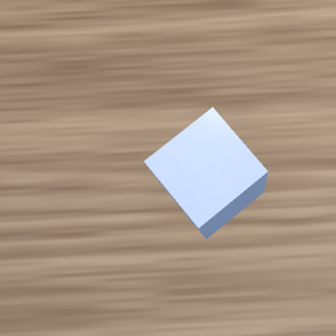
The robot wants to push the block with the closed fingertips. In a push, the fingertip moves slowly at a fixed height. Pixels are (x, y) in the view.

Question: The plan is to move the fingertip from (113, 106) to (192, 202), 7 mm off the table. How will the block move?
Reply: It slides, and turns counterclockwise by about 35° (seen from above).
